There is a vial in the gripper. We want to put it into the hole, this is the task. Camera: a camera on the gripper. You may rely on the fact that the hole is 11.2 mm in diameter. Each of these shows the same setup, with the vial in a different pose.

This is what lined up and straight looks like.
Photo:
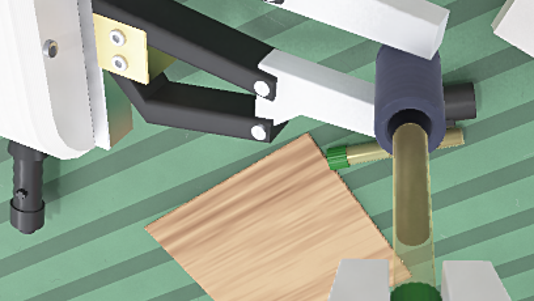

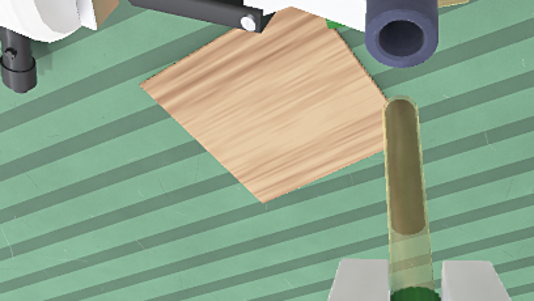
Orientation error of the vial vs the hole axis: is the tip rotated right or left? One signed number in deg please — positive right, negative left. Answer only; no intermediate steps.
-4

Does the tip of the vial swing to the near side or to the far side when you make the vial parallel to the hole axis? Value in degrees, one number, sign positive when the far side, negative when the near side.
-5
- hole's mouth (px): (401, 40)
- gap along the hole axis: 1.7 cm

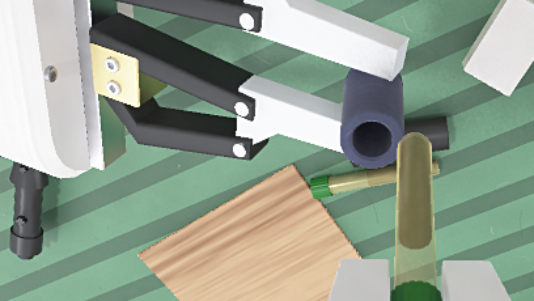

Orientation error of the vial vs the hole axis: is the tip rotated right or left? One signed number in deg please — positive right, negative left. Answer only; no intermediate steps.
1

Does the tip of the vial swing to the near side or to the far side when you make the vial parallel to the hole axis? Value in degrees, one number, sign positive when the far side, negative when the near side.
1
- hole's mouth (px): (372, 141)
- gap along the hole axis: 1.8 cm

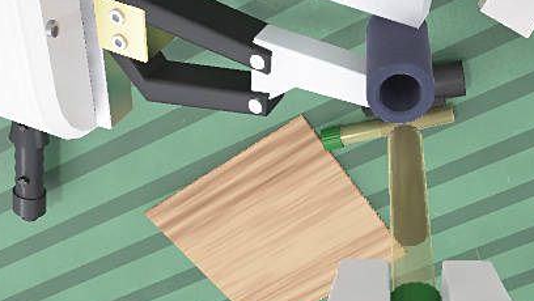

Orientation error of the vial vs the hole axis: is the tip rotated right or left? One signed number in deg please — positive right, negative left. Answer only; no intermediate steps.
0

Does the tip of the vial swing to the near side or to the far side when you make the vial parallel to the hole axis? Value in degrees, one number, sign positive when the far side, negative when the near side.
0
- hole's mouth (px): (400, 94)
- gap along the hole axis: 1.7 cm

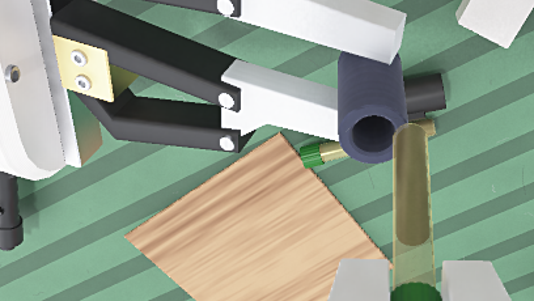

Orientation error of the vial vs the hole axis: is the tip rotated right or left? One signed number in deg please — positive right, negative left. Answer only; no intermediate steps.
3

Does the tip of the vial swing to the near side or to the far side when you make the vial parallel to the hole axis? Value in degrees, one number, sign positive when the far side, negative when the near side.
-2
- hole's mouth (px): (373, 136)
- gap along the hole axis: 0.4 cm

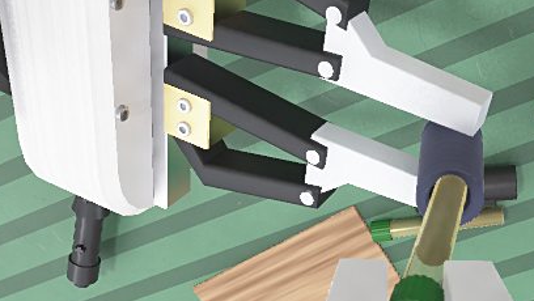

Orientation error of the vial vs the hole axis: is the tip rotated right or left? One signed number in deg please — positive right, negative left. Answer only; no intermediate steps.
6

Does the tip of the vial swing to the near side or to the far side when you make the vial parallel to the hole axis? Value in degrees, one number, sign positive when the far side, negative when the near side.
-9
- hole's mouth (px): (449, 199)
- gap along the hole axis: 0.1 cm

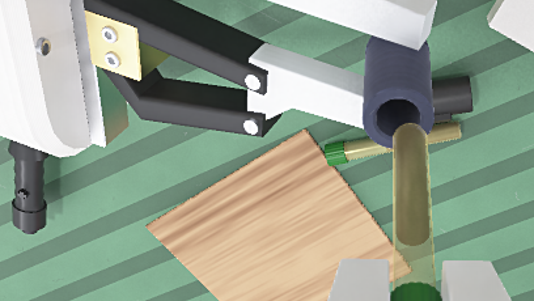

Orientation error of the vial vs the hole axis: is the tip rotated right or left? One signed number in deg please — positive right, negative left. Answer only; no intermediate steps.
0

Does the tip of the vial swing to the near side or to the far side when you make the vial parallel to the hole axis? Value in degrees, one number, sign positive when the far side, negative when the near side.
0
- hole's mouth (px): (398, 120)
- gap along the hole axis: 0.5 cm

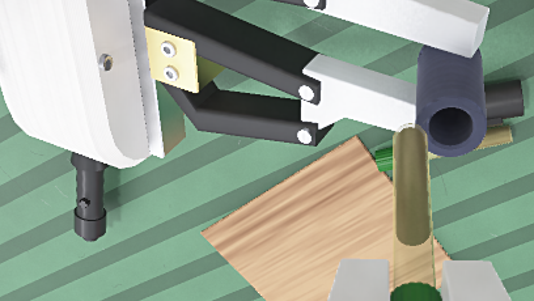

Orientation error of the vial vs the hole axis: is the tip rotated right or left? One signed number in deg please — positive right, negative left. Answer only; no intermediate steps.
-2

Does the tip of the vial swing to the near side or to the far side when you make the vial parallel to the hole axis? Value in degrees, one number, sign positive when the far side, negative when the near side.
0
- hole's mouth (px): (450, 128)
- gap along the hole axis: 0.5 cm
